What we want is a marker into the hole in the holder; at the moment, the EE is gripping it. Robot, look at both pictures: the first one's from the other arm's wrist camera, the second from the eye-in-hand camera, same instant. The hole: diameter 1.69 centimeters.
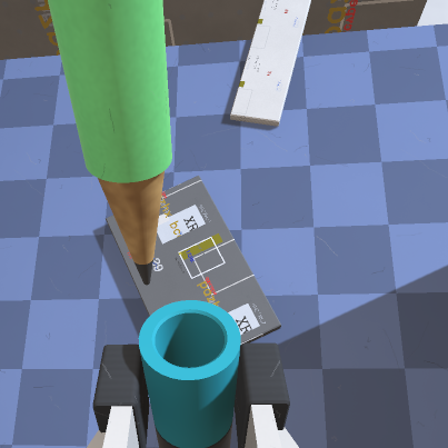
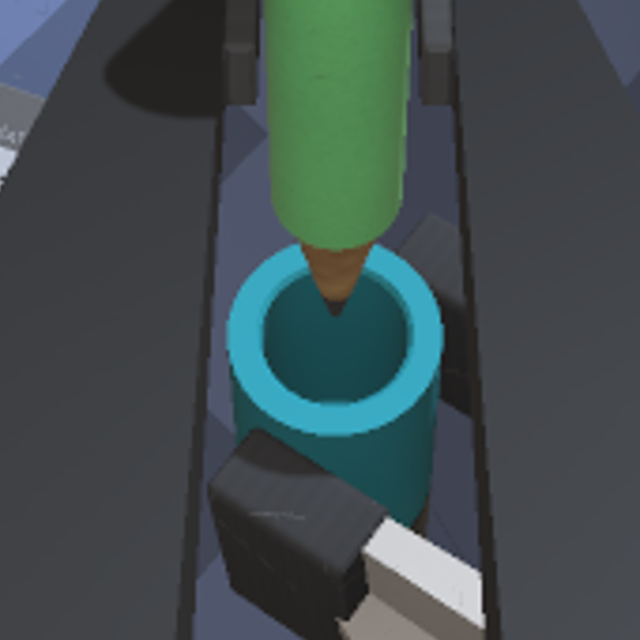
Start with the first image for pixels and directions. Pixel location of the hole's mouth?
[189, 337]
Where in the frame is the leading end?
[146, 282]
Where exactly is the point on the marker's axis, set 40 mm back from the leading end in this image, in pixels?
[111, 39]
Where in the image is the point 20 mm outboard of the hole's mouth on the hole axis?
[186, 276]
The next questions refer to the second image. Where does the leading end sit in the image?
[335, 311]
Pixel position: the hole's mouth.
[334, 333]
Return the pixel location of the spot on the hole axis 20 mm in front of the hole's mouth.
[334, 249]
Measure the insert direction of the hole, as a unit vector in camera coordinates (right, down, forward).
[0.00, 0.63, 0.78]
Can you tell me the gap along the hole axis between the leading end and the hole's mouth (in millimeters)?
24.0 mm
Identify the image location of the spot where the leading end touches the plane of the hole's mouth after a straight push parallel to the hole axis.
[335, 410]
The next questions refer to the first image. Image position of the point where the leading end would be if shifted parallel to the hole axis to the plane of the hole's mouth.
[157, 356]
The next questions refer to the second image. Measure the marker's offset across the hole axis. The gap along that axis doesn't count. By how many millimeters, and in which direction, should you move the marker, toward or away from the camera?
9.3 mm away from the camera
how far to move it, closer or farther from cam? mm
farther, 9.3 mm
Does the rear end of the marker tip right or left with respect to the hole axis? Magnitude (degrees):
0 degrees
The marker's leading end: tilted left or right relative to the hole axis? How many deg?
0 degrees
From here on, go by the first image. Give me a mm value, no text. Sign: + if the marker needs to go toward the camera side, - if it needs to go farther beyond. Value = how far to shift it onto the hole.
-4.9
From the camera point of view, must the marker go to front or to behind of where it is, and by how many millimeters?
To behind, 4.9 mm
